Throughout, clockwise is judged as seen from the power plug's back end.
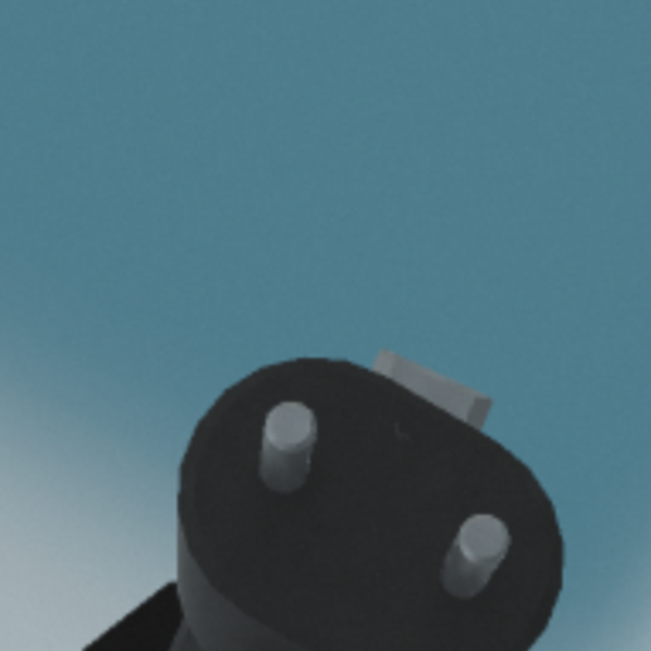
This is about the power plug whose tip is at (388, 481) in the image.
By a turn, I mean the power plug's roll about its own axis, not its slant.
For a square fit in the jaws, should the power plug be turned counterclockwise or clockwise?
Clockwise
